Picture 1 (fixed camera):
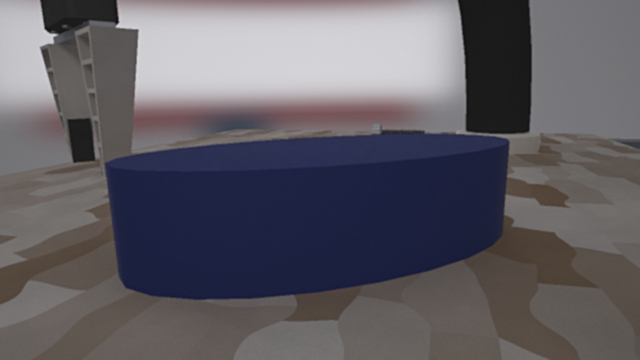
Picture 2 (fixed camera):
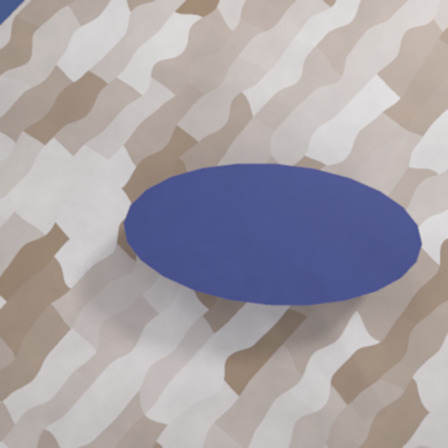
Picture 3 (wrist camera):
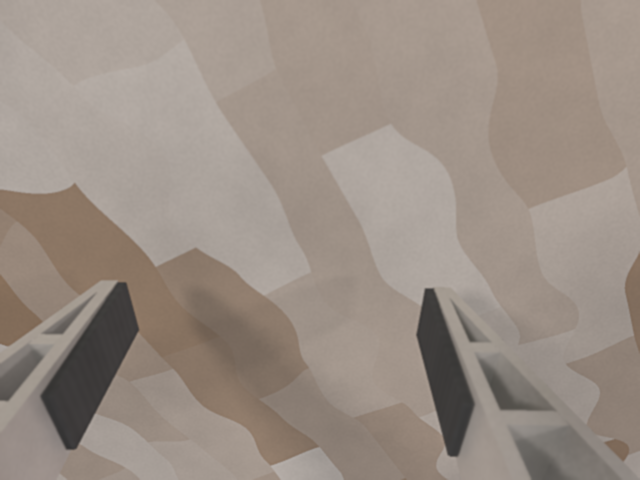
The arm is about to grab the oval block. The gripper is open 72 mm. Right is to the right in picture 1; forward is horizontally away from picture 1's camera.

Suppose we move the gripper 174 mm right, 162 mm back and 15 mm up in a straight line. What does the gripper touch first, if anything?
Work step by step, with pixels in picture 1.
Path of the gripper's tip: (98, 167) to (357, 201)
Height above the table: 17 mm to 32 mm
After 100 mm, a finger hits the oval block at (184, 147).
Answer: The oval block
